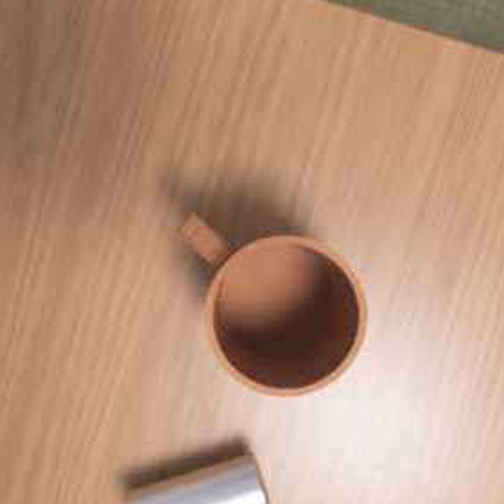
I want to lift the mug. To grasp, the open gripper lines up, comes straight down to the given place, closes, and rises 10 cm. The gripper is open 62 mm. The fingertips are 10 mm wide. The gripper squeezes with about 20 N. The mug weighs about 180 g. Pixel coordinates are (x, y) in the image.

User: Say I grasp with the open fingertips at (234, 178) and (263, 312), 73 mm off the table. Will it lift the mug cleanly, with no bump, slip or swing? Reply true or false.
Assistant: true
